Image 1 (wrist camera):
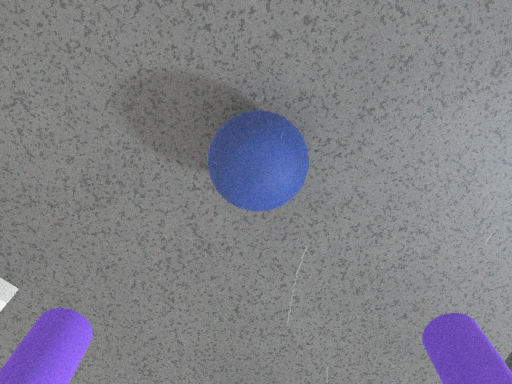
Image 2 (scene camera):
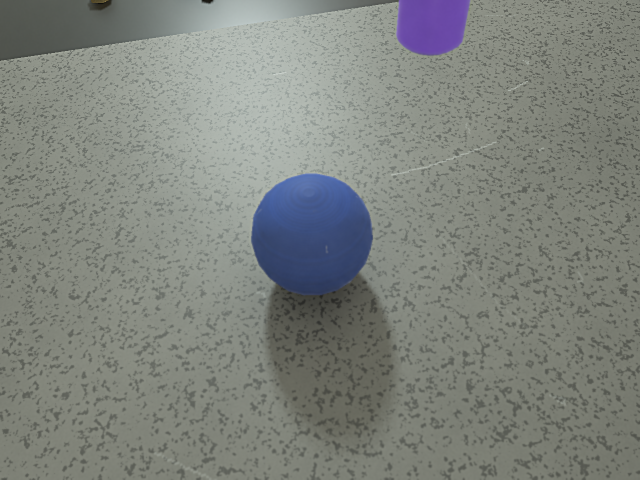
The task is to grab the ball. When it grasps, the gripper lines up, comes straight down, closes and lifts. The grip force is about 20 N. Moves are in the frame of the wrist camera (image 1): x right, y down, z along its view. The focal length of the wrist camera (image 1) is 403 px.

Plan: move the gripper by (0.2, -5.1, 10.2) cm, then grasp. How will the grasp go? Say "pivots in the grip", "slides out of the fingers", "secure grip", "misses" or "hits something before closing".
secure grip
